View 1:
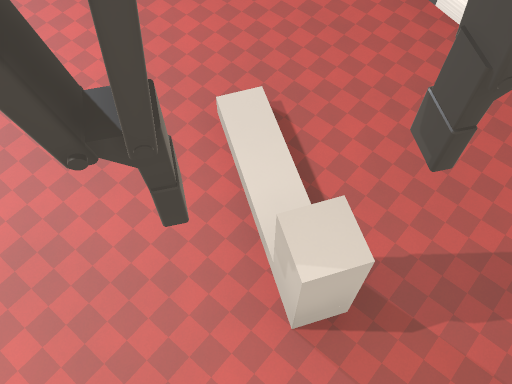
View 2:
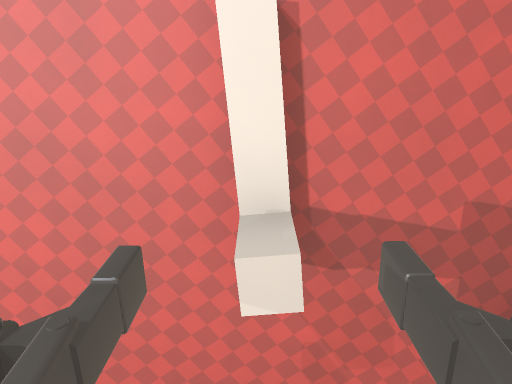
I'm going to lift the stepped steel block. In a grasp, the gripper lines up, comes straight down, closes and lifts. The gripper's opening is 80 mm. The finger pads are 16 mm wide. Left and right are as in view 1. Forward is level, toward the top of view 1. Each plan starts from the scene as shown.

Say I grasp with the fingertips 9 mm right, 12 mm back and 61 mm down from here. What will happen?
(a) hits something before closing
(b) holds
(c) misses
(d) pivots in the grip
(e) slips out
b

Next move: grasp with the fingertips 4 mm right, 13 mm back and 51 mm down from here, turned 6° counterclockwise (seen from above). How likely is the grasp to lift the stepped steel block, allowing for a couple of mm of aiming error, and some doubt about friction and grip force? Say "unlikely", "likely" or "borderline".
likely

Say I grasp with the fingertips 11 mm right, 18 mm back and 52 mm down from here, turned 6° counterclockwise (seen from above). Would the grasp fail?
No
